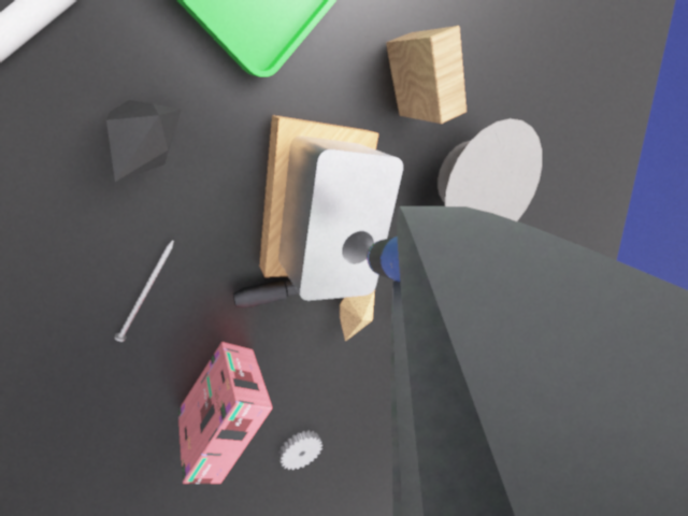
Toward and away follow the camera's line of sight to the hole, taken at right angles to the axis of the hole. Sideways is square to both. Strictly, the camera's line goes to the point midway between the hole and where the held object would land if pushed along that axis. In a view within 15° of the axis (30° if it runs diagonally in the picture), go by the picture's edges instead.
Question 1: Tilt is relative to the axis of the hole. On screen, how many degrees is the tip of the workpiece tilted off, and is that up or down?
6°, down

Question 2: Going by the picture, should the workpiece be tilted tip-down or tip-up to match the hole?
tip-up

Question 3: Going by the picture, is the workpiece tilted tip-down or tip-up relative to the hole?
tip-down

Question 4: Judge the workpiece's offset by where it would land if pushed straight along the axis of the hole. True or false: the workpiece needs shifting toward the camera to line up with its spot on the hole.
False

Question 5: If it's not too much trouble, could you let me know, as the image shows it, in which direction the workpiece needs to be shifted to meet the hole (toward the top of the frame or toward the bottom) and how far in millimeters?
Toward the bottom of the frame, 5.1 mm

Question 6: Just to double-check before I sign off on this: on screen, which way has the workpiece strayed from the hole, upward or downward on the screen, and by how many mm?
Upward, 5.1 mm

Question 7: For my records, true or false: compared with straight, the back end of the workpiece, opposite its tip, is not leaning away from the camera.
True
